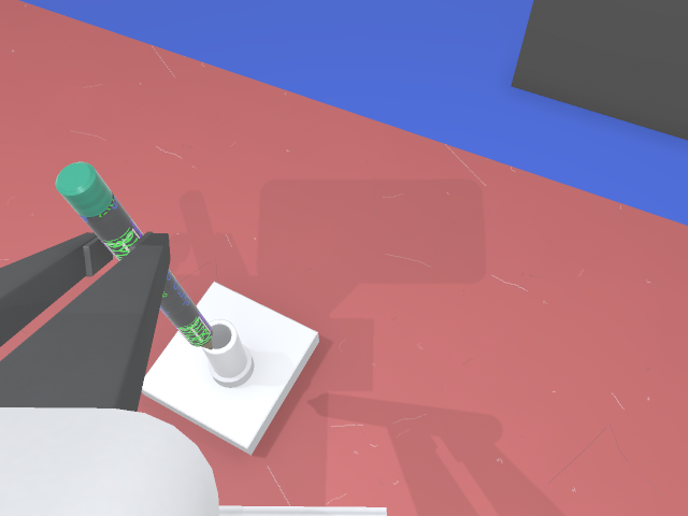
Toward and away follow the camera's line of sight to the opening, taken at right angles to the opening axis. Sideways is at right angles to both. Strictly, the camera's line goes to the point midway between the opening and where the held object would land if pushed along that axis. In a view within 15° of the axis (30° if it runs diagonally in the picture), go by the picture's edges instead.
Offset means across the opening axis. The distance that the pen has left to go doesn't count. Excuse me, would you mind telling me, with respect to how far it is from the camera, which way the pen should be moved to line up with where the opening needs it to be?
Farther from the camera
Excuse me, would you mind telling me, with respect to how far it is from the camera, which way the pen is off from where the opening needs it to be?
Too near the camera
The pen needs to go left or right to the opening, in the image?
Right
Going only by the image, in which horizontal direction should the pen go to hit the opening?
Rightward
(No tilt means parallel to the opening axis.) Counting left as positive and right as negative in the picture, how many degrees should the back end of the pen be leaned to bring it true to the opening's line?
-5.0°
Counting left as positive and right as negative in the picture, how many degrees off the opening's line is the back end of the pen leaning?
5.0°
